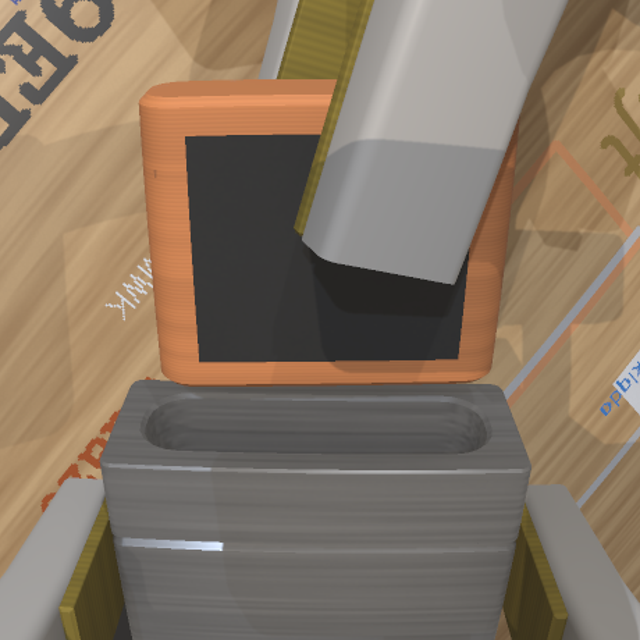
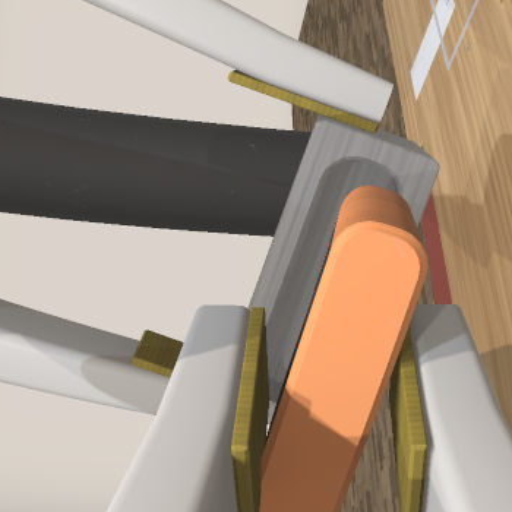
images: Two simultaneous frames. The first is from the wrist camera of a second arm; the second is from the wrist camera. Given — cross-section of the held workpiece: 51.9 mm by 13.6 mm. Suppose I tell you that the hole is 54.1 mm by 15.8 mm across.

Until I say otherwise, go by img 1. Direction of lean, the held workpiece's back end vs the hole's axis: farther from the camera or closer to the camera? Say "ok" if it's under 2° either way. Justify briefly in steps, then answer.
If it were straight, the held workpiece would be seen about 62° from end-on
It's seen about 59° from end-on
Its back end leans 62 - 59 = 3° closer to the camera, so its leading end points farther from the camera
So: closer
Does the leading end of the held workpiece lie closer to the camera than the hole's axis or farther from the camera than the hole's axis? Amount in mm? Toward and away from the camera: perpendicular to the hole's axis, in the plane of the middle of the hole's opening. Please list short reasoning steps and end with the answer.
Img 1: leading end at (327, 366), hole at (316, 422)
Img 2: leading end at (342, 315), hole at (324, 290)
Let g be the gap along the axis, d the offset away from img 1's camera, and s the offset to the right in img 1
s ≈ 1.6 mm
In img 1 it looks 8.9 mm out along the axis: 0.84 g + 0.54 d = 8.9
In img 2 it looks 3.5 mm across the axis (right is positive): 0.94 d - 0.33 s = 3.5
Solving: g = 7.8 mm, d = 4.3 mm
So: 4.3 mm farther
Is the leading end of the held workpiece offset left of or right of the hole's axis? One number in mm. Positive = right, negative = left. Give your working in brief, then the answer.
Leading end at (327, 366), hole at (316, 422)
Gap along the axis ≈ 7.8 mm
Pushed straight in, it lands at (326, 408)
Its miss has a component of 9.8 px right
Scale that way ≈ 6.27 px/mm
Offset = 9.8 / 6.27 = 1.6 mm
So: +1.6
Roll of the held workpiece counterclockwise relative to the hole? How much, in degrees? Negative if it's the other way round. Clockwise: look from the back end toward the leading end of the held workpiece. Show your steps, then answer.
Across its leading end, its midline runs from (170, 367) to (481, 364)
Matched to the hole, that would run from (171, 364) to (482, 367)
So it's rolled about 2° counterclockwise
So: +2
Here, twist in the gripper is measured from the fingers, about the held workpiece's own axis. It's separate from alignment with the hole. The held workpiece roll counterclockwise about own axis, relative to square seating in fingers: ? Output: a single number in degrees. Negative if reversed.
-18
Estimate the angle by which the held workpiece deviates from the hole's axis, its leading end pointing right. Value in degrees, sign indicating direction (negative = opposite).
0
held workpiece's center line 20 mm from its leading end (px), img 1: (329, 248)
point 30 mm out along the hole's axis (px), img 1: (318, 241)
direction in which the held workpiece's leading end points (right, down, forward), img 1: [0.00, 0.88, 0.47]
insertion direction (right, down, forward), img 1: [-0.01, 0.91, 0.42]
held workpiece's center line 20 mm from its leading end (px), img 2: (338, 347)
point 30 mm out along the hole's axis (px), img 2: (323, 337)
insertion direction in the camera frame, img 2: [0.00, -0.07, 1.00]
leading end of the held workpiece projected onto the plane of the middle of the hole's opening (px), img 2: (341, 304)
